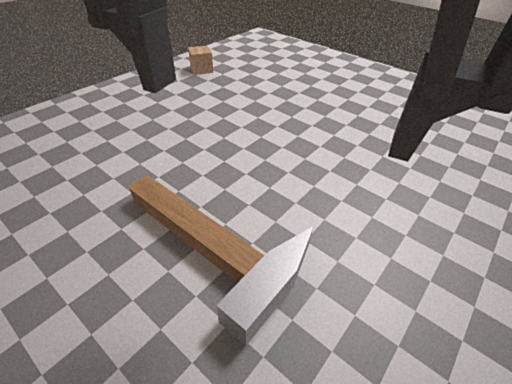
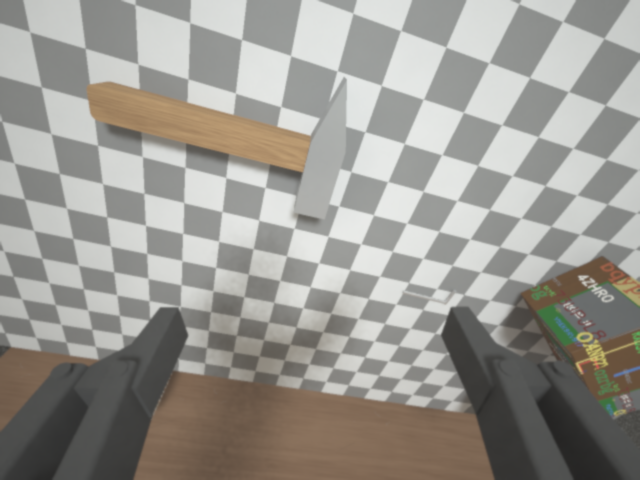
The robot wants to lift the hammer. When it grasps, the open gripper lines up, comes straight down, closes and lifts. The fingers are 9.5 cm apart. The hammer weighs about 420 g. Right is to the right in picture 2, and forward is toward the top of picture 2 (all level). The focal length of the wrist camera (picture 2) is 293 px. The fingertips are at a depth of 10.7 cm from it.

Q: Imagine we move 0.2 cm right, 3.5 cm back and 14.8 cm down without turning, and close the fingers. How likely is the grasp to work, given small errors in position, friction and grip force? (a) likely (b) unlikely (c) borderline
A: b

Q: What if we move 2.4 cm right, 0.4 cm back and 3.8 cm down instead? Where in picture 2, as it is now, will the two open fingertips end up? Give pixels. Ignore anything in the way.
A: [266, 265] and [464, 266]

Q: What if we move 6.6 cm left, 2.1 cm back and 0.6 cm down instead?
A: [41, 346] and [271, 345]
